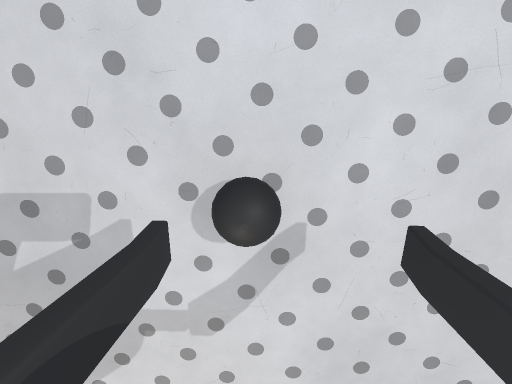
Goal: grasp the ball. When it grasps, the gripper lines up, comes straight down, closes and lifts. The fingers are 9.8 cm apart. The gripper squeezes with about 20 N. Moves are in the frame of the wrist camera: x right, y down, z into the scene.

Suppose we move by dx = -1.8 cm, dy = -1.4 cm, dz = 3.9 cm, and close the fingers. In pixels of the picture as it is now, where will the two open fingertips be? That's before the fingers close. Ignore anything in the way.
(154, 204) and (336, 208)

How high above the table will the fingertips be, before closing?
2.2 cm

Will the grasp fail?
No.

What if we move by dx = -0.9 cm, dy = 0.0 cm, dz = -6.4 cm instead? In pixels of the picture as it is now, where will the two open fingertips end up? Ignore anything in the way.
(56, 284) and (493, 294)

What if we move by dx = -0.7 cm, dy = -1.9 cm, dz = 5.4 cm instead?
(181, 195) and (348, 198)
